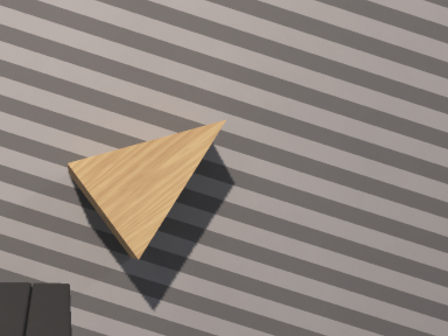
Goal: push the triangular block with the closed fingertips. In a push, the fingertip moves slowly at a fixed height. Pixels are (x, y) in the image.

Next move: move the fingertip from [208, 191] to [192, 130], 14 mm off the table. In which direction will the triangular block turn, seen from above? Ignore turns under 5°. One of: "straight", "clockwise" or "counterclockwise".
counterclockwise
